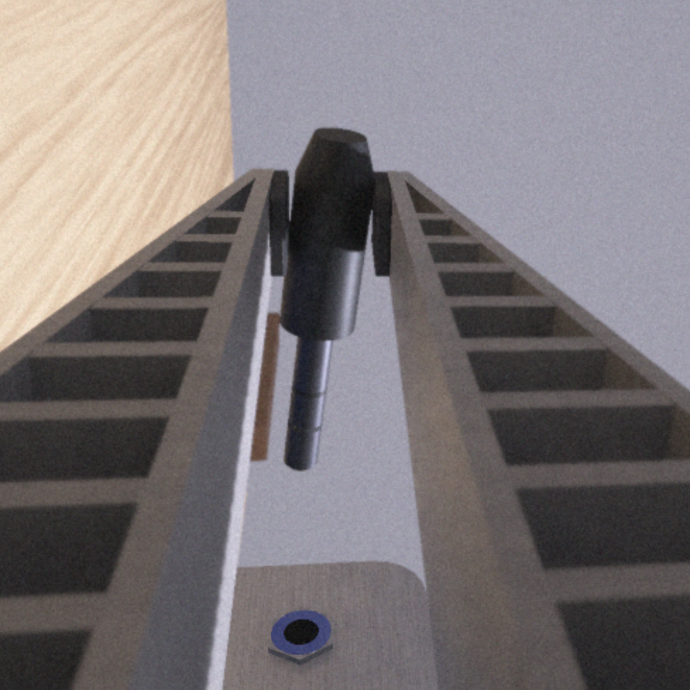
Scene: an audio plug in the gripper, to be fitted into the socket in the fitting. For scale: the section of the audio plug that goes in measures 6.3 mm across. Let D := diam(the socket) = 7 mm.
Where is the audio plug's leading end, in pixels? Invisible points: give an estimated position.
(299, 464)
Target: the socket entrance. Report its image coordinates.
(301, 631)
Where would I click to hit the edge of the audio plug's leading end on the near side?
(300, 471)
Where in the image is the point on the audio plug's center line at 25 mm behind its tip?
(314, 348)
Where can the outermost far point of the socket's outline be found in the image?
(301, 619)
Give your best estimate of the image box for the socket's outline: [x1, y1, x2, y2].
[283, 619, 318, 645]
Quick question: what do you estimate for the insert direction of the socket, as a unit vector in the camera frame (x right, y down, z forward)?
[-0.06, 0.93, 0.36]
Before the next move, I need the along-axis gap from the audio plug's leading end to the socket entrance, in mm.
37.0
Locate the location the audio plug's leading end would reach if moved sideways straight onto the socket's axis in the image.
(299, 476)
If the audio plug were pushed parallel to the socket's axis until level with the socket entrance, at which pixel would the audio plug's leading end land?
(301, 617)
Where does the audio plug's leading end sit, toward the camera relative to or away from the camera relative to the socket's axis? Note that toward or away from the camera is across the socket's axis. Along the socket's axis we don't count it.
away
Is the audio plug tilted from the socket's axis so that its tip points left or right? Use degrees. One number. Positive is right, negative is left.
-6
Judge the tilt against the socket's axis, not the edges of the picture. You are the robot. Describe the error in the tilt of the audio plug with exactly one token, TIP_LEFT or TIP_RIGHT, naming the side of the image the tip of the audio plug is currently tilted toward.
TIP_LEFT
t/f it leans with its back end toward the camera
true
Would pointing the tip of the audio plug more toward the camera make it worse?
No
